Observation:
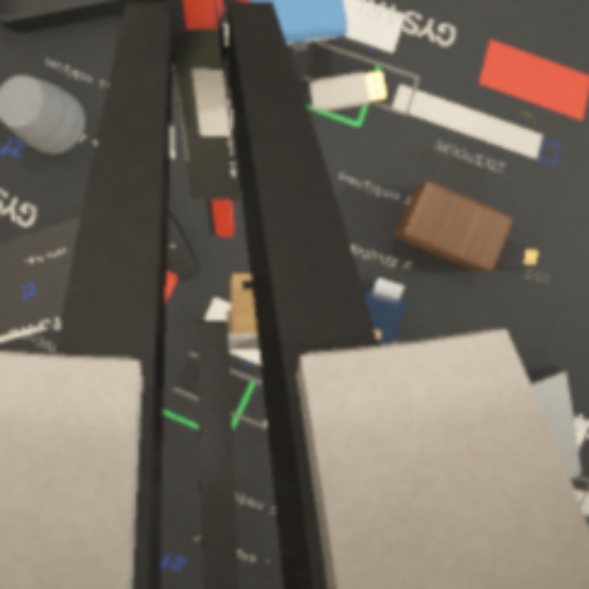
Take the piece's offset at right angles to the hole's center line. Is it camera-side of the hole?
Yes.
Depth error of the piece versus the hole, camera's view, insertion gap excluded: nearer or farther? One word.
nearer
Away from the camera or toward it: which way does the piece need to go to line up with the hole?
away
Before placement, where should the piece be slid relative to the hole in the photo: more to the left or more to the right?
It should be slid more to the right.
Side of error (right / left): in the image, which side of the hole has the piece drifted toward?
Left
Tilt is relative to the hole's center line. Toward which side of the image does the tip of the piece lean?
Right
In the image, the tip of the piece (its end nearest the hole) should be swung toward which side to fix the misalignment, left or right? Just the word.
left
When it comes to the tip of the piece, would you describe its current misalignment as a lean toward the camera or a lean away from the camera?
Away
